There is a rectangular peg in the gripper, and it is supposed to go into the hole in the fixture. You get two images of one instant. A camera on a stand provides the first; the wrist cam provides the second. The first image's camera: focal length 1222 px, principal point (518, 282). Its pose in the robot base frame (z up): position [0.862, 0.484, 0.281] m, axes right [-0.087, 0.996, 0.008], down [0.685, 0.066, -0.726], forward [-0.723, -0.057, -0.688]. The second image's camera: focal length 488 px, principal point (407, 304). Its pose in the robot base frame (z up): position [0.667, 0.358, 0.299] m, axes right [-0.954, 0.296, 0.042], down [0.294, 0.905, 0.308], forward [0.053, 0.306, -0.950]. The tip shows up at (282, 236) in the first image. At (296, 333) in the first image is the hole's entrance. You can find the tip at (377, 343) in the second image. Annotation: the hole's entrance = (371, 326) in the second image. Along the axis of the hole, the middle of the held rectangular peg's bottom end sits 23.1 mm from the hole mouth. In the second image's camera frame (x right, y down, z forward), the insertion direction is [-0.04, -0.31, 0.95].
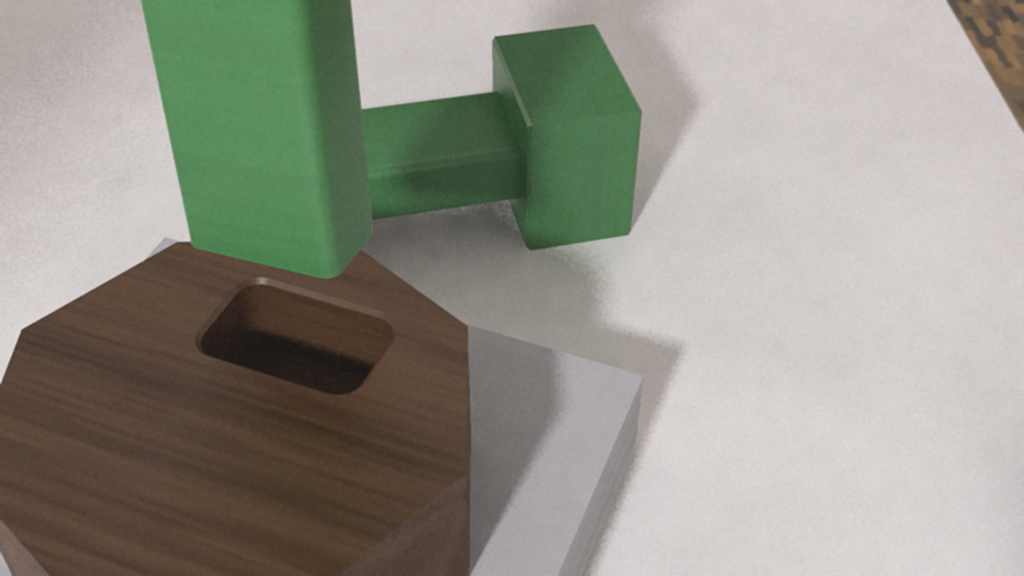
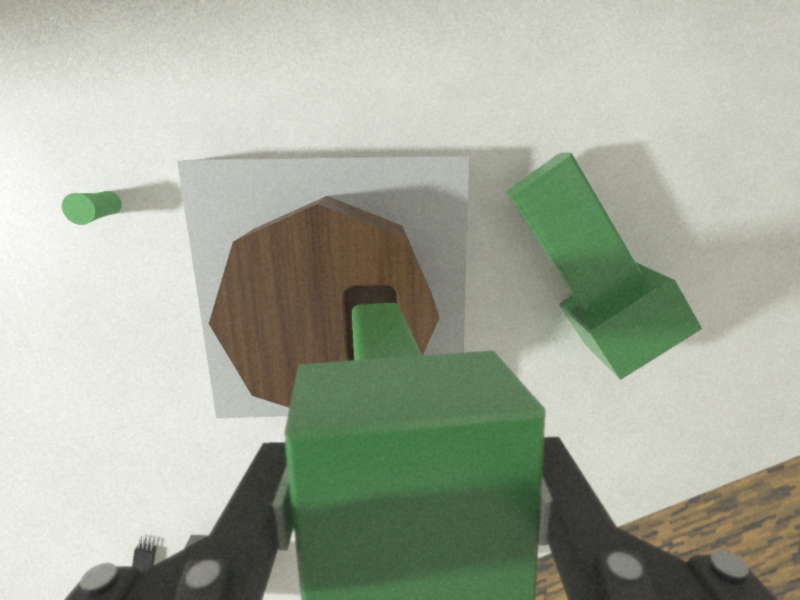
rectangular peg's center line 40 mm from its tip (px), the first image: (253, 44)
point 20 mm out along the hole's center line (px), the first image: (284, 260)
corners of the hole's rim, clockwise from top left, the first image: (247, 275), (400, 320), (351, 397), (190, 346)
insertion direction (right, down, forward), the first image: [-0.01, 0.73, 0.69]
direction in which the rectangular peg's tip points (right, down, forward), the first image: [0.01, 0.80, 0.61]
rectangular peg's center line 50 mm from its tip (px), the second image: (391, 402)
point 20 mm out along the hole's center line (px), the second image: (370, 344)
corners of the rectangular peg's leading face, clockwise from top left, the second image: (351, 305), (399, 302), (402, 380), (355, 384)
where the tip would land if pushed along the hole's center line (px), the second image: (378, 323)
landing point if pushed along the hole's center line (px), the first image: (296, 322)
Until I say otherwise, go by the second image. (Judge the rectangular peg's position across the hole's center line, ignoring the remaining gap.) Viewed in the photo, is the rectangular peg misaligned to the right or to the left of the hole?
Right
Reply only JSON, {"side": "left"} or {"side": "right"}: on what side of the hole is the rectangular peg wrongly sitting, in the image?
{"side": "right"}
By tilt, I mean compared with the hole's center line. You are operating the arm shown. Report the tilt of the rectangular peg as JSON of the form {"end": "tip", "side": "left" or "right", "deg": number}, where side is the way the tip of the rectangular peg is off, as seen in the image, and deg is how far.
{"end": "tip", "side": "left", "deg": 5}
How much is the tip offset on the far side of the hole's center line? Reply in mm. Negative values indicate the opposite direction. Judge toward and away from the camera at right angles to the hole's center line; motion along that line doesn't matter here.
-1.8
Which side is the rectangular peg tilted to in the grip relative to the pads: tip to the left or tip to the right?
left
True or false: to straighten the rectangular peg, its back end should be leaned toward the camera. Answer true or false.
false
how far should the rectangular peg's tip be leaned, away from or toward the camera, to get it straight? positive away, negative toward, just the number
-4°
